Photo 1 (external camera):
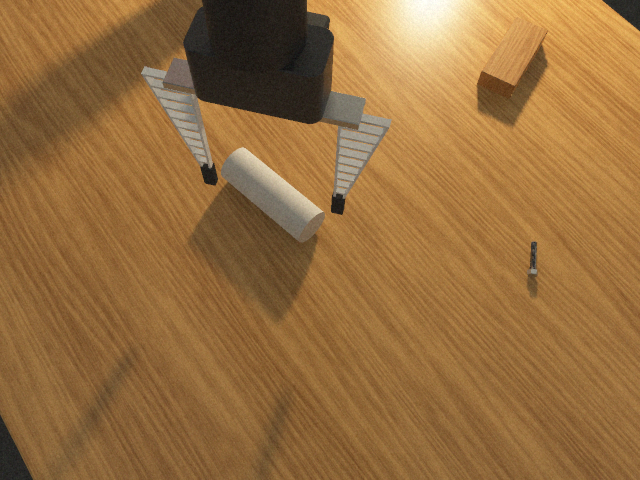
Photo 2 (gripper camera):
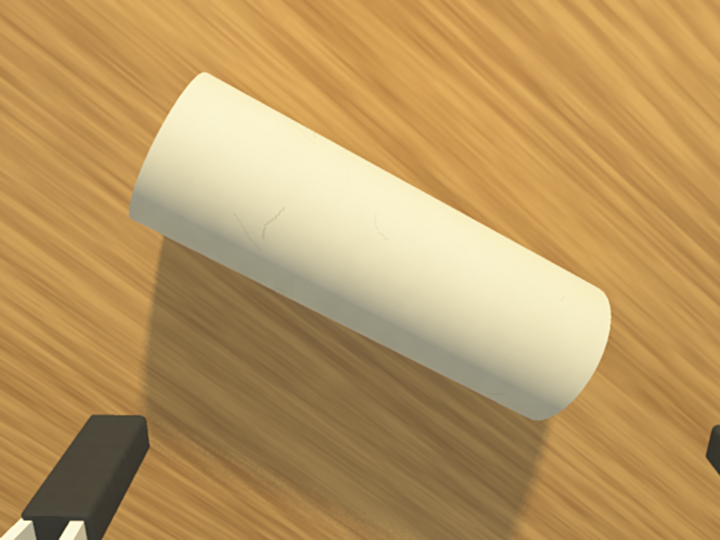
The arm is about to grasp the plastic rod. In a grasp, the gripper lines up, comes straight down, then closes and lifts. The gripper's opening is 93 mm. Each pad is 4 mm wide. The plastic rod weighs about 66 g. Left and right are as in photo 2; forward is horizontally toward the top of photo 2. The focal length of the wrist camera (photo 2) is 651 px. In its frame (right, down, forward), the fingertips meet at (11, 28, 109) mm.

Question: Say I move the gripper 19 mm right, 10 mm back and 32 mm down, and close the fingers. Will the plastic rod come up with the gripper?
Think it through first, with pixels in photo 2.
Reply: Open fingertips: (287, 385) and (716, 392)
Their height above the table: 19 mm
Way in: clear.
The fingers overlap it by 11 mm from their tips.
They meet a corner or a slope.
That's too steep for friction to hold.
Answer: No
